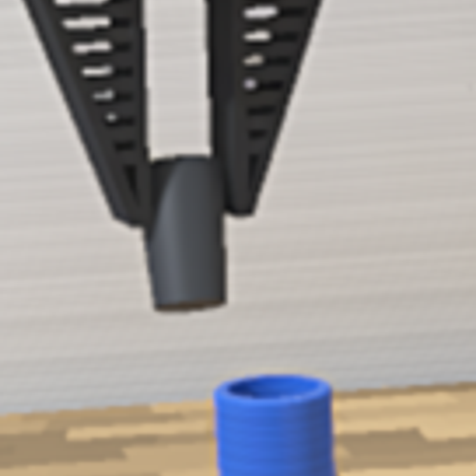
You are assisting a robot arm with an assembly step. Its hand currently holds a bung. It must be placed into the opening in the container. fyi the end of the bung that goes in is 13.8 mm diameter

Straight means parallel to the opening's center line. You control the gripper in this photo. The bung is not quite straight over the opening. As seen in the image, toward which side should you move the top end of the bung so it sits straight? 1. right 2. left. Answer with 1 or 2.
1
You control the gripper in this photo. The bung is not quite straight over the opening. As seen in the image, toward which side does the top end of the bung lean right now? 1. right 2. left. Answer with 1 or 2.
2
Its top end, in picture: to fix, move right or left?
right
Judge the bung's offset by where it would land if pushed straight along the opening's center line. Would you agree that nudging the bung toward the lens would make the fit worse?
No
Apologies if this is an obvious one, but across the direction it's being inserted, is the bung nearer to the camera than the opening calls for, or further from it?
further
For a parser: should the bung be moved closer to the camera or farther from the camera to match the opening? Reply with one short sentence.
It should be moved closer to the camera.
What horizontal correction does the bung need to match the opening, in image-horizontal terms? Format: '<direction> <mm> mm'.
right 12.1 mm
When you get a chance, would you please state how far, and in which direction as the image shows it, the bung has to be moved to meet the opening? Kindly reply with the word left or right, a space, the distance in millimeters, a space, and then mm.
right 12.1 mm
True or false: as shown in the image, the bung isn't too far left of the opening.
False
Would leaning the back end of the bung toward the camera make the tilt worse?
No
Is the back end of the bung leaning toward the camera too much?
No
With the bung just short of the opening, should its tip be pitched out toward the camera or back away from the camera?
Back away from the camera
